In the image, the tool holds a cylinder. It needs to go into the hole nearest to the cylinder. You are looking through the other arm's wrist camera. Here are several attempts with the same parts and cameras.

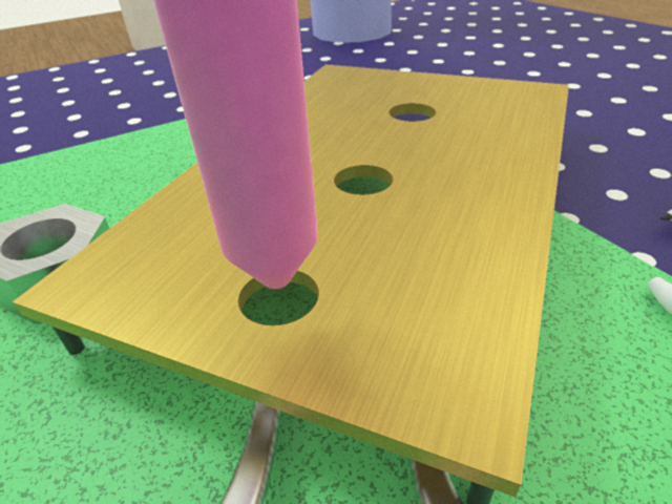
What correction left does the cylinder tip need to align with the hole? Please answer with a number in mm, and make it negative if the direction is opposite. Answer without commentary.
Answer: 0.3

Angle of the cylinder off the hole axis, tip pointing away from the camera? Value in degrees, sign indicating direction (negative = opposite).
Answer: 2

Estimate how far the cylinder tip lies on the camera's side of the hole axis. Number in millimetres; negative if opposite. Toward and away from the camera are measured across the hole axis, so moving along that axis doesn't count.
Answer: 9.6

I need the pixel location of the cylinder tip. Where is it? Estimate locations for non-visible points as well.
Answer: (276, 279)

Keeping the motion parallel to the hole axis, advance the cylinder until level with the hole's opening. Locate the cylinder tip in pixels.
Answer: (284, 320)

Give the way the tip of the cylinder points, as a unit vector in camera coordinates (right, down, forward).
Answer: [0.04, 0.75, 0.65]

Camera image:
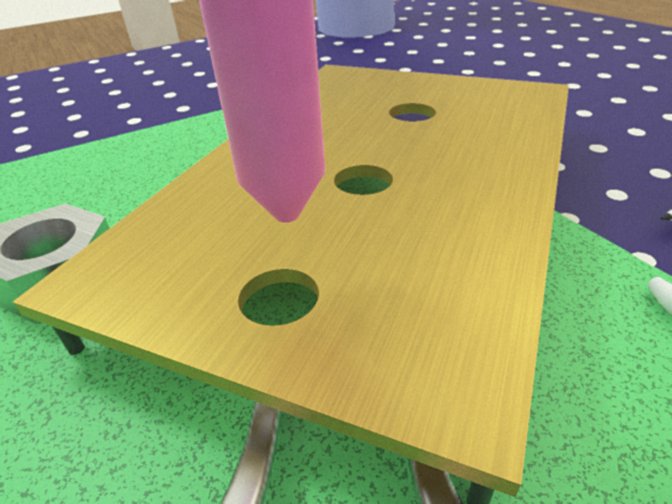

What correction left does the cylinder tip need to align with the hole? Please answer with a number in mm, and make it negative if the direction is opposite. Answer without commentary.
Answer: 5.6

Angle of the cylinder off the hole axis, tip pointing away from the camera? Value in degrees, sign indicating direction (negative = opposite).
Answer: 0

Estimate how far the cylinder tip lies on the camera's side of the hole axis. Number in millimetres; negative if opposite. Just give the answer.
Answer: -7.1

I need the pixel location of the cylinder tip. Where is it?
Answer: (287, 215)

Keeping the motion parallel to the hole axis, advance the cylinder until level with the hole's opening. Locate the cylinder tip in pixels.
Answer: (295, 275)

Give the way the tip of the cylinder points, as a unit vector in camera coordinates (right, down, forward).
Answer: [0.05, 0.78, 0.63]

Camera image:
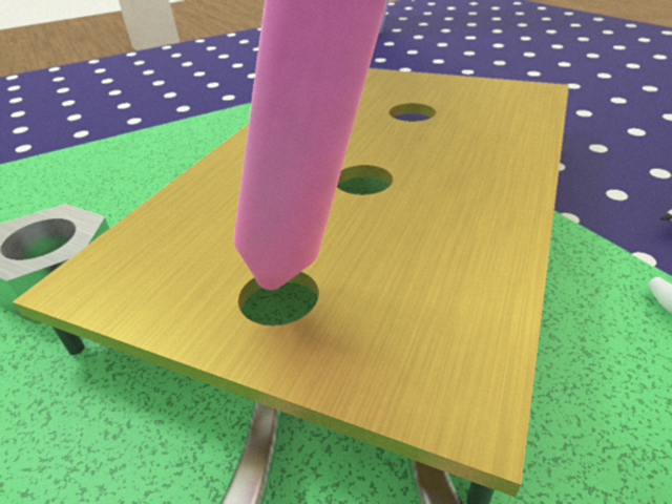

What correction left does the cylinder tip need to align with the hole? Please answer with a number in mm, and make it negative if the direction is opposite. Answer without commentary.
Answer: -1.8

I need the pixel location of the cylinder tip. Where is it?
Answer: (269, 281)

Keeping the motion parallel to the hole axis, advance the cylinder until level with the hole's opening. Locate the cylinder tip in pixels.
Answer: (272, 296)

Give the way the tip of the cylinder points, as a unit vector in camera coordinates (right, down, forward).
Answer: [-0.23, 0.78, 0.58]

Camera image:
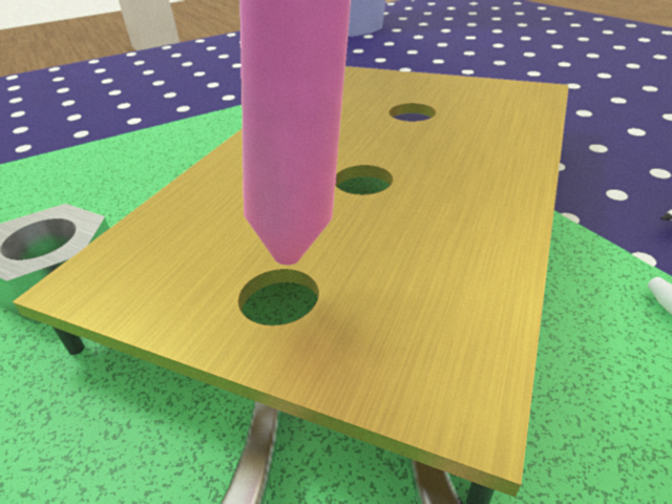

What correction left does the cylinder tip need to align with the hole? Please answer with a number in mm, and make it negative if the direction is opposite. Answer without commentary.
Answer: 3.7

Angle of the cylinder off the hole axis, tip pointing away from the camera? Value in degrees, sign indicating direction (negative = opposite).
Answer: -8

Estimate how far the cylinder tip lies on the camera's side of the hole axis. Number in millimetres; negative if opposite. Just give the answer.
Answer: 0.8

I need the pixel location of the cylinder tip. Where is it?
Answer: (286, 258)

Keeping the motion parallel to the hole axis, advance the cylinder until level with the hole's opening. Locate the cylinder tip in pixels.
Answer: (292, 294)

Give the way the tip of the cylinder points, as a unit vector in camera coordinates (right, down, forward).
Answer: [-0.08, 0.87, 0.49]

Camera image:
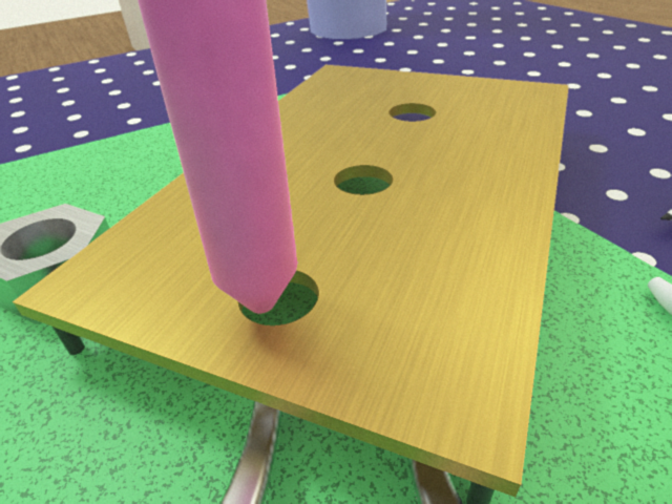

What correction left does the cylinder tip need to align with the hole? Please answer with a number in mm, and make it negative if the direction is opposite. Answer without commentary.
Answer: -4.9

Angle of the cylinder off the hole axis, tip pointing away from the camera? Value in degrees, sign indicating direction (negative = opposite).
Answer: -2

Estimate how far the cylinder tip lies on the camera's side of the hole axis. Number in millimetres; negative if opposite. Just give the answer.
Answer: 3.3

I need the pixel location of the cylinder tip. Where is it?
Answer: (261, 304)

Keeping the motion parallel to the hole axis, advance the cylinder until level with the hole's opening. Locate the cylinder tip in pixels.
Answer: (262, 307)

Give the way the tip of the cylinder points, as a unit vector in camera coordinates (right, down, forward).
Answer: [0.05, 0.80, 0.60]

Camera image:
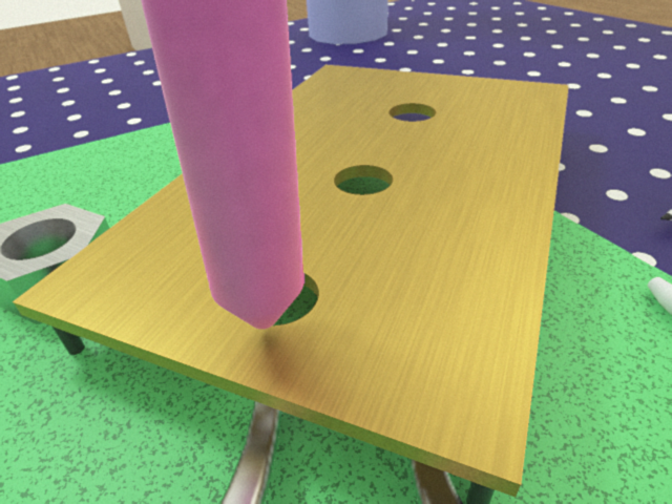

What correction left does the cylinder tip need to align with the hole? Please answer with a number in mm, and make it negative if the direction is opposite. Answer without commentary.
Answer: -5.1

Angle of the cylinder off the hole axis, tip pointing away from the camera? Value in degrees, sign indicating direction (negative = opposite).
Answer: 1

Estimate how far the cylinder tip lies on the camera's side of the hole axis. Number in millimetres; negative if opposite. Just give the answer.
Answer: 11.7

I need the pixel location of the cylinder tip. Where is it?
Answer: (263, 319)

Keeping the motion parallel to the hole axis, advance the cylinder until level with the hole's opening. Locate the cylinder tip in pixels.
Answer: (265, 330)

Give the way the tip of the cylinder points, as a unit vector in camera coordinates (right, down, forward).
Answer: [0.00, 0.78, 0.63]
